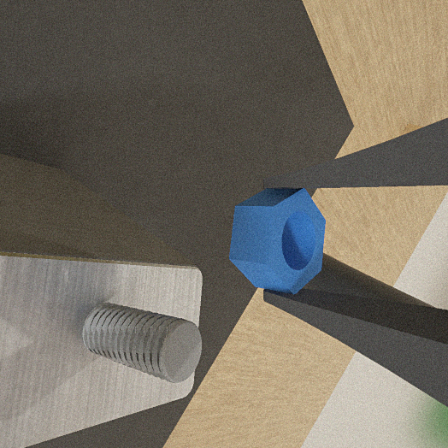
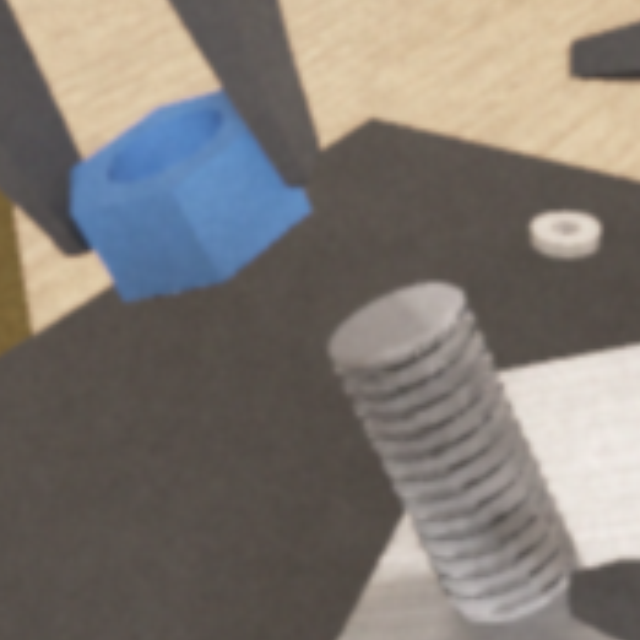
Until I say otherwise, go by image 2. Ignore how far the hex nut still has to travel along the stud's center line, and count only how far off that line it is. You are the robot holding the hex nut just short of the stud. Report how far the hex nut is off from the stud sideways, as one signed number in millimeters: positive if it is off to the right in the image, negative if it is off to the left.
-14.4 mm
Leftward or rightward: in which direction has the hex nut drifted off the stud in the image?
Leftward
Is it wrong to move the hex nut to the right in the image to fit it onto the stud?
No
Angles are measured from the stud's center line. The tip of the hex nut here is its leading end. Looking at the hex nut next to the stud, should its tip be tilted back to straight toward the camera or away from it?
Its tip should be tilted back toward the camera.
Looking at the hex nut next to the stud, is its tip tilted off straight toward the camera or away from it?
Its tip is tilted off away from the camera.
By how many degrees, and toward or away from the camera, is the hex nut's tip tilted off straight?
8.7 degrees, away from the camera.
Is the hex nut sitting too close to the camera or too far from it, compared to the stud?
Too far
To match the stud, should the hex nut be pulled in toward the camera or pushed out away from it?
Pulled in
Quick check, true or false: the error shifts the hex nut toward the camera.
False
